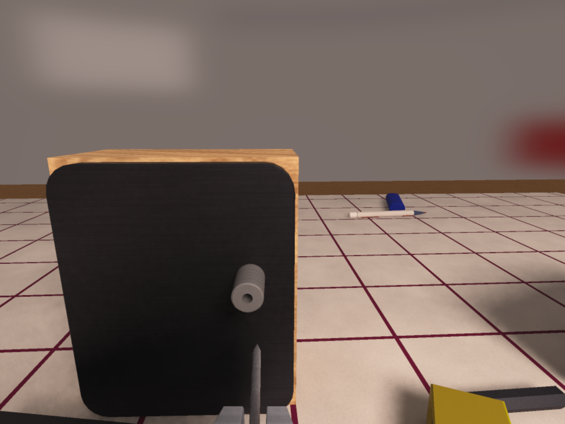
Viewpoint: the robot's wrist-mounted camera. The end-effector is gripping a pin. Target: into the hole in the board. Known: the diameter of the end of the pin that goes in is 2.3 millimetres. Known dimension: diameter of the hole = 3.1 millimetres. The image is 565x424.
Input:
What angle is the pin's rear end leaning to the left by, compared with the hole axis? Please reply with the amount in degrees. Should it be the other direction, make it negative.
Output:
-1.3
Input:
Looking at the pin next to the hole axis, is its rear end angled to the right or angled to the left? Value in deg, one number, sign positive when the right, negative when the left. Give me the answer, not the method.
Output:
+1.3
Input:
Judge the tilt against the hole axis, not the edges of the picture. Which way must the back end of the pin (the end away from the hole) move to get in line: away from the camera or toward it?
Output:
Away from the camera
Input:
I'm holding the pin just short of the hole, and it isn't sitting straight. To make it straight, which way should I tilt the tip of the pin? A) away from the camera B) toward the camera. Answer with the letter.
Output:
B
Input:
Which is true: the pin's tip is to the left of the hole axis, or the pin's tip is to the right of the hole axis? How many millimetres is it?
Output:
4 mm right
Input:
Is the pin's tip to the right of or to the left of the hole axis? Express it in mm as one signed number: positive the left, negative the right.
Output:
-4
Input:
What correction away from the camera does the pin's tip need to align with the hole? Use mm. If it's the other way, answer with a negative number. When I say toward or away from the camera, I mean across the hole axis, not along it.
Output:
-14
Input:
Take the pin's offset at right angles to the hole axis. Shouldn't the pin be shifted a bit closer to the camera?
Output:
Yes
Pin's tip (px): (257, 344)
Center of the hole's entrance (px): (247, 298)
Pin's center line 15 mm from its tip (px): (255, 379)
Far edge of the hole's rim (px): (246, 303)
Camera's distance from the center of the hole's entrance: 10.2 cm
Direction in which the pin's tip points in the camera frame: [-0.05, -0.20, 0.98]
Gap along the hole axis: 1 mm
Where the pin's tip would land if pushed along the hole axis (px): (257, 342)
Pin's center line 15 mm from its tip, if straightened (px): (254, 381)
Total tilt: 2.9°
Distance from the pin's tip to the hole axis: 15 mm
